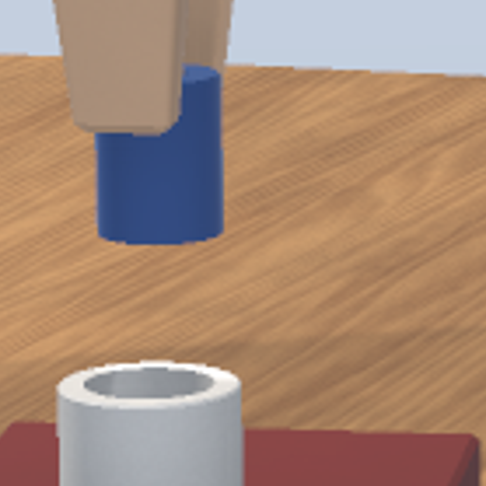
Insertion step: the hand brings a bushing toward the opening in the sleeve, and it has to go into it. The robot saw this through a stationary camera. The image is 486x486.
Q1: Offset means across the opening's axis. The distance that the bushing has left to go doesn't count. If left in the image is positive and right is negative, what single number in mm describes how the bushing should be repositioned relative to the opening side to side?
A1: +2 mm
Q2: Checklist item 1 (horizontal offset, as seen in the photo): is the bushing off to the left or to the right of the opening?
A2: Right
